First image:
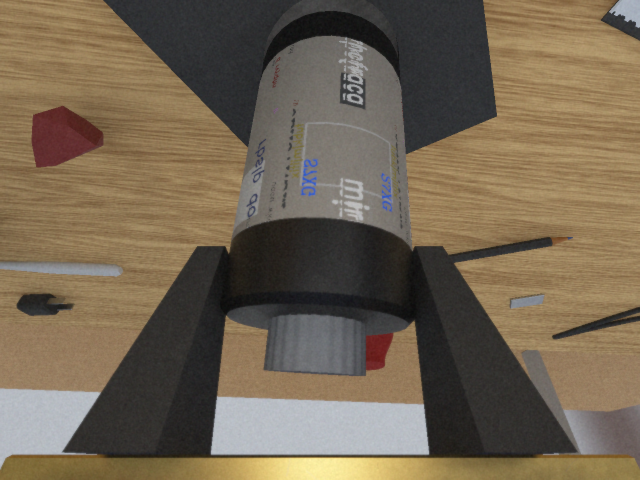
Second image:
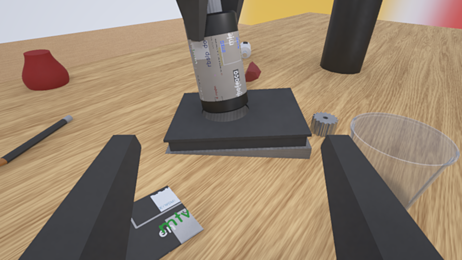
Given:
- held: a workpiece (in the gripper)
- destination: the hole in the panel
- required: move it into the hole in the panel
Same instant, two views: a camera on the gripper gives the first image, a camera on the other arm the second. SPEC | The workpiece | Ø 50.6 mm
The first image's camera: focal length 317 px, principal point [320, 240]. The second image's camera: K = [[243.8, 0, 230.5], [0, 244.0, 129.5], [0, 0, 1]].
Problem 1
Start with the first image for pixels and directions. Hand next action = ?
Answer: Swing the workpiece's back end 6° right and 9° toward the camera, pivoting on its leading end. Then push it straight in.
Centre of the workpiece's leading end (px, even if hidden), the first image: [330, 78]
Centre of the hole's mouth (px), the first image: [331, 72]
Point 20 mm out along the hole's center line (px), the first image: [333, 103]
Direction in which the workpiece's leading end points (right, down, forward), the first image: [0.05, -0.91, 0.40]
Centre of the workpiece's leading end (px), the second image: [225, 105]
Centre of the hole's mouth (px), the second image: [225, 109]
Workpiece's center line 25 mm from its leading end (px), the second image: [221, 83]
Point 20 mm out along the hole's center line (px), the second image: [223, 93]
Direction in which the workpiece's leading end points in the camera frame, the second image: [0.16, 0.91, 0.39]
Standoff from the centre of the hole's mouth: 0.5 cm
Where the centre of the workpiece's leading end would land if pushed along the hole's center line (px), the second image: [225, 109]
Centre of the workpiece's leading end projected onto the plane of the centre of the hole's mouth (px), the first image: [330, 71]
